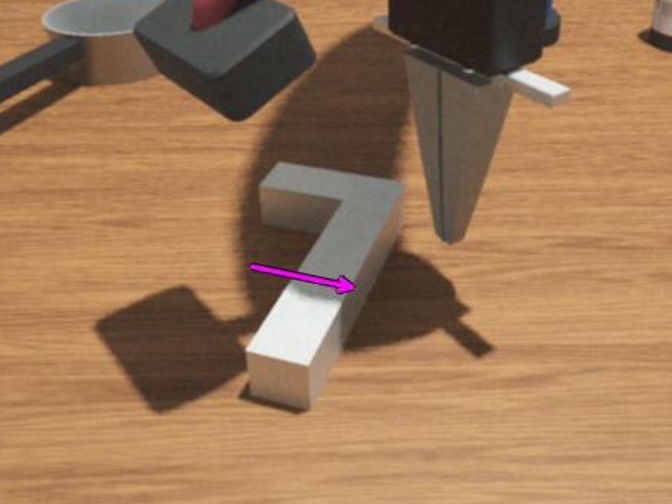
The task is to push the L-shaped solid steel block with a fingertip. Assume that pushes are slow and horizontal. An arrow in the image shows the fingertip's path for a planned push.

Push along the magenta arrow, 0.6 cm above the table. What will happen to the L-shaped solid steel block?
It slides, and turns counterclockwise by about 20° (seen from above).

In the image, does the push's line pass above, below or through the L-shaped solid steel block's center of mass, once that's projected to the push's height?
Below it

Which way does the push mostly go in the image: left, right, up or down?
right
